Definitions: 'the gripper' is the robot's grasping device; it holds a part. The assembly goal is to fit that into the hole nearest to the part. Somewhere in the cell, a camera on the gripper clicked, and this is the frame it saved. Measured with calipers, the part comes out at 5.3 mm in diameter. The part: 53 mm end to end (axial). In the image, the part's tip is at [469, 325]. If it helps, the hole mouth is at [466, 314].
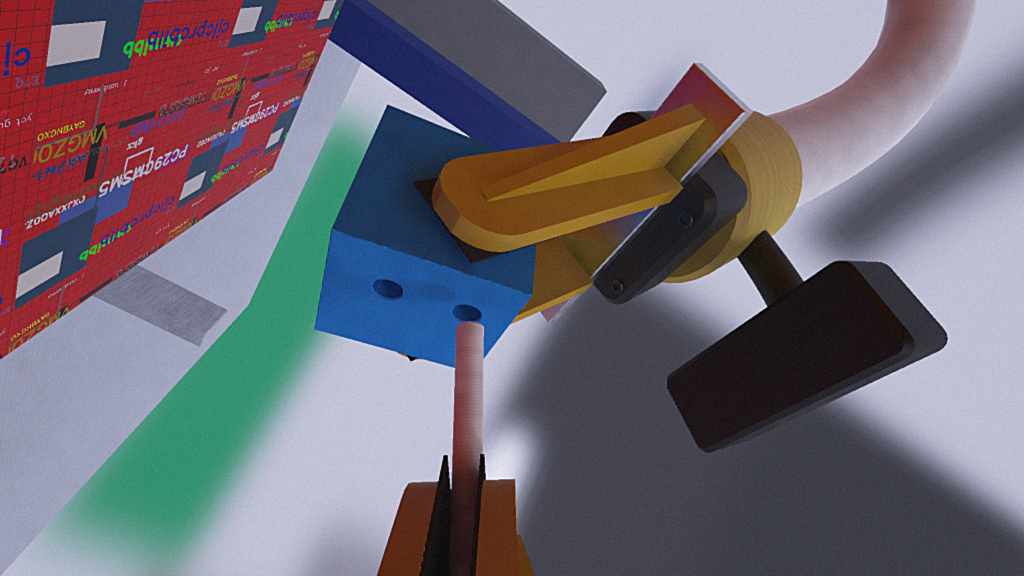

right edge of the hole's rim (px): [480, 316]
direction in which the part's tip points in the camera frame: [-0.02, -0.91, 0.40]
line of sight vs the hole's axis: 55 degrees
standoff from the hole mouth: 6.2 mm
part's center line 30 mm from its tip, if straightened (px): [443, 485]
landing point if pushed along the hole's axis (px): [474, 299]
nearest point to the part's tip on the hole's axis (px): [461, 339]
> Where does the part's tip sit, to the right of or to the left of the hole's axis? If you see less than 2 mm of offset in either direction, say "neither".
neither
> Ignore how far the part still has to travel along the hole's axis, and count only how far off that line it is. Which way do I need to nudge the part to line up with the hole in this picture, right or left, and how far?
Left, 1.1 mm
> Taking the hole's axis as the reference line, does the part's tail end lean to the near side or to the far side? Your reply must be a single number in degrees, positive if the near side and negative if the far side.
-14
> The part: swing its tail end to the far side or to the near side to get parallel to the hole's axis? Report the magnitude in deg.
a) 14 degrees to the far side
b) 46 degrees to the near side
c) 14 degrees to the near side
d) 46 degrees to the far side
c
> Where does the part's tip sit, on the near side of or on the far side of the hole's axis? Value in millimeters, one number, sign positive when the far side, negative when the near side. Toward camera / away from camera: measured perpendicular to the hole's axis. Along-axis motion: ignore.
-5.5
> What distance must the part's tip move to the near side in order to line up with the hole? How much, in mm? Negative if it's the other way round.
-5.5
